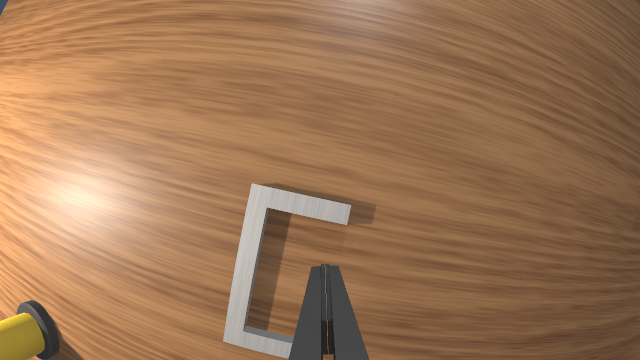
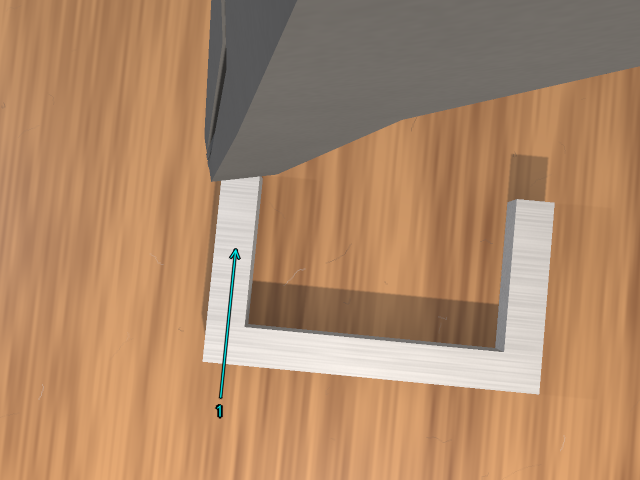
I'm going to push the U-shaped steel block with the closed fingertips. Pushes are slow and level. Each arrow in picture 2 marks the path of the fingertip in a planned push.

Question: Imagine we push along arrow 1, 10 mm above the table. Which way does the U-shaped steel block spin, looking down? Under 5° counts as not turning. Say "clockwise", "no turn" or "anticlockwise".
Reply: clockwise
